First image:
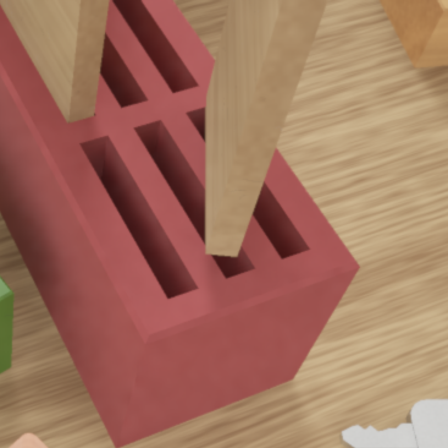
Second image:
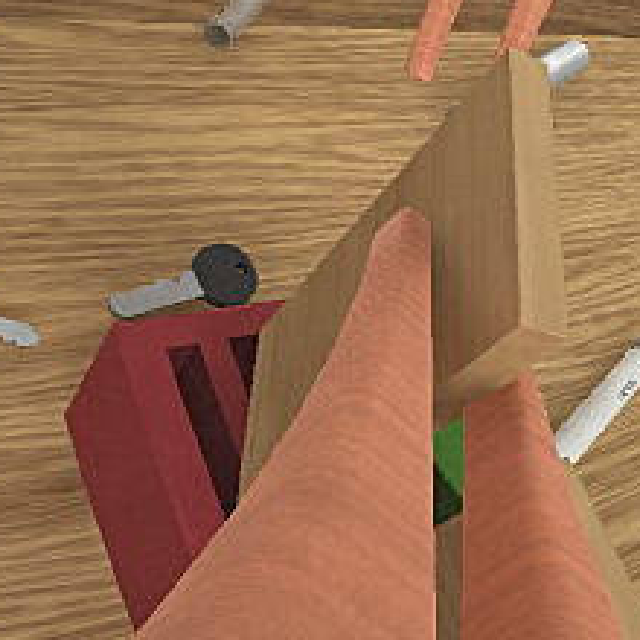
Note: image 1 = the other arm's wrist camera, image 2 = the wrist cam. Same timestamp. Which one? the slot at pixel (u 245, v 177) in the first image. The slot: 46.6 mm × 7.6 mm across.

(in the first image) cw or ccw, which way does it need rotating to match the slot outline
ccw
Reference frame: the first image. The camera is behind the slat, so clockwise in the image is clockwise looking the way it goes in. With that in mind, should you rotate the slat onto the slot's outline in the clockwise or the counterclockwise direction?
Rotate it in the counterclockwise direction.
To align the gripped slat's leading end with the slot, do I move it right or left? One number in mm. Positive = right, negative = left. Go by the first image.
6
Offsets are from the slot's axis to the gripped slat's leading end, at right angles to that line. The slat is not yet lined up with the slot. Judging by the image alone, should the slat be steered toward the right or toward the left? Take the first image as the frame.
Toward the right
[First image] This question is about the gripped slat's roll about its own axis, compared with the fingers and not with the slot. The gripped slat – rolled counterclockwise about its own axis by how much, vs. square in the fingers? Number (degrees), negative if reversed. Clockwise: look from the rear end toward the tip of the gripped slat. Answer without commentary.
22
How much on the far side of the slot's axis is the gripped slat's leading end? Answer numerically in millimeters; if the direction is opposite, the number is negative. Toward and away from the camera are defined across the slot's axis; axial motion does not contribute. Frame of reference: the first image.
-5
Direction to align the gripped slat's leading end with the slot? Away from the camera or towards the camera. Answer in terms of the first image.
away
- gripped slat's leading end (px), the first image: (220, 173)
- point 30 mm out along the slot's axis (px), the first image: (278, 85)
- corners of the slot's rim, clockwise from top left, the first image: (185, 112), (212, 104), (310, 249), (281, 259)
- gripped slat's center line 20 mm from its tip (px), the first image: (238, 111)
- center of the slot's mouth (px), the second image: (218, 449)
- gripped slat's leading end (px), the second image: (262, 433)
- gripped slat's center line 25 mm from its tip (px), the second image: (313, 387)
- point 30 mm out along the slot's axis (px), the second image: (272, 395)
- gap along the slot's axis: 5 mm
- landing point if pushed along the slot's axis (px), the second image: (253, 441)
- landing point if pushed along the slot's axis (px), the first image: (215, 187)
